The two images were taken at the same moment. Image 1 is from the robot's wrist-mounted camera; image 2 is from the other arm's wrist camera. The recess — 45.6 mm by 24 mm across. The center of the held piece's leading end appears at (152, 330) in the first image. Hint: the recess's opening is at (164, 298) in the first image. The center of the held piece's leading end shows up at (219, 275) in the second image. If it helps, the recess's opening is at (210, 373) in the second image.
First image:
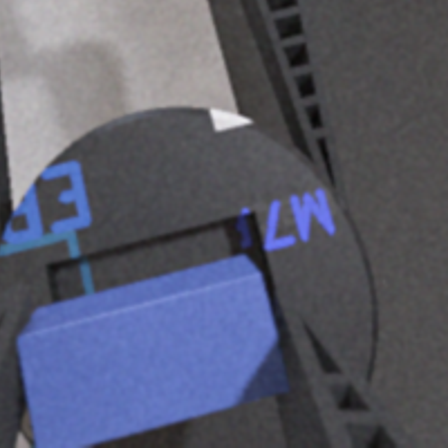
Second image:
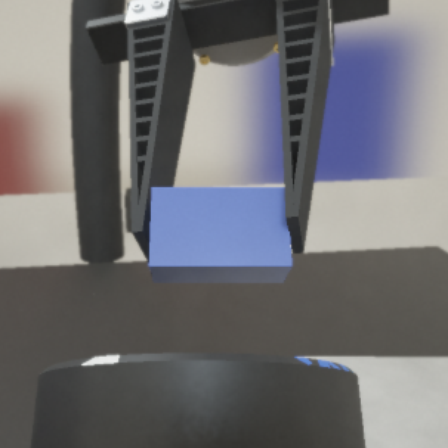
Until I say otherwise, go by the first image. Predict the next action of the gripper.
It's lined up and straight, so guide it straight in.

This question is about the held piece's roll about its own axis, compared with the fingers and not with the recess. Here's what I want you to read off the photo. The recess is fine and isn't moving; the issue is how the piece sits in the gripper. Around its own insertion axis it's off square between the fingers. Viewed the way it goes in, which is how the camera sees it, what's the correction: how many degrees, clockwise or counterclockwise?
15 degrees clockwise
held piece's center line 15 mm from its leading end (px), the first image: (152, 350)
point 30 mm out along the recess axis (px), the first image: (166, 329)
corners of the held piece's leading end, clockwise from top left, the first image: (37, 308), (244, 254), (269, 352), (56, 409)
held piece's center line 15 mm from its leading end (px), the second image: (218, 225)
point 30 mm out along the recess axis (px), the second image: (209, 262)
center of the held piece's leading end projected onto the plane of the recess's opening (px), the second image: (220, 373)
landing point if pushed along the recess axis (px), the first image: (152, 303)
